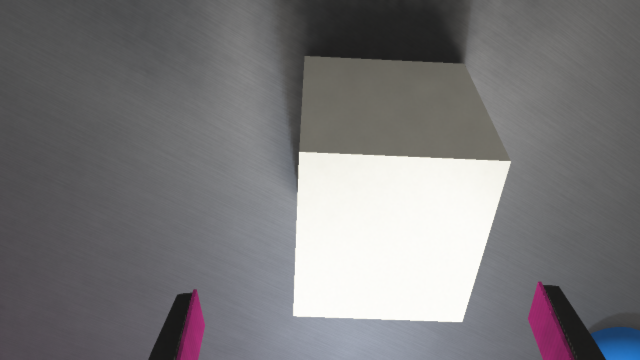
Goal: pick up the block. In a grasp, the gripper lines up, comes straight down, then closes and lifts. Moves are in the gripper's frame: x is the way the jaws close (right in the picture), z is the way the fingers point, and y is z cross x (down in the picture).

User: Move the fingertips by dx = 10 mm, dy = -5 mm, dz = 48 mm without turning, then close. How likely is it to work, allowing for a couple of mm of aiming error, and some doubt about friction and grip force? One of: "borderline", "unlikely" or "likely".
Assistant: likely

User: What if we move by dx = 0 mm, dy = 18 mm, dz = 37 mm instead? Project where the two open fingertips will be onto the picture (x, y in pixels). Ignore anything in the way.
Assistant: (231, 252) and (484, 246)

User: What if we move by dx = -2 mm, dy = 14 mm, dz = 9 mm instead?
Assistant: (206, 315) and (502, 309)

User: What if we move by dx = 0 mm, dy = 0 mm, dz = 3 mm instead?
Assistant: (203, 299) and (529, 292)
